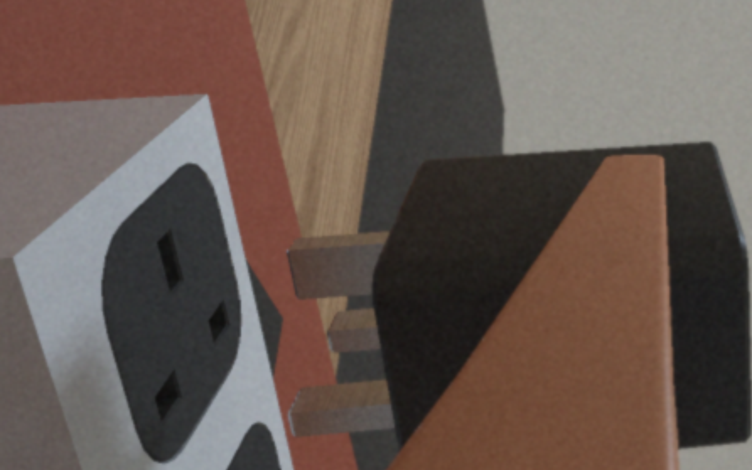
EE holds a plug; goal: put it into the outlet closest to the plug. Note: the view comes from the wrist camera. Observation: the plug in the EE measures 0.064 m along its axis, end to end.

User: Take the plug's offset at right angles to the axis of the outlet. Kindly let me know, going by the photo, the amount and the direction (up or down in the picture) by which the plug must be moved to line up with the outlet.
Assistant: Up, 2.8 mm
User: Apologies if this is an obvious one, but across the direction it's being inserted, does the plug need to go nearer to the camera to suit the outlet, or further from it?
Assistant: further
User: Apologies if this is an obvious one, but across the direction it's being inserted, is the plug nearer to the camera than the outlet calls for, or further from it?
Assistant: nearer
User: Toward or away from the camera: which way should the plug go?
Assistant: Away from the camera
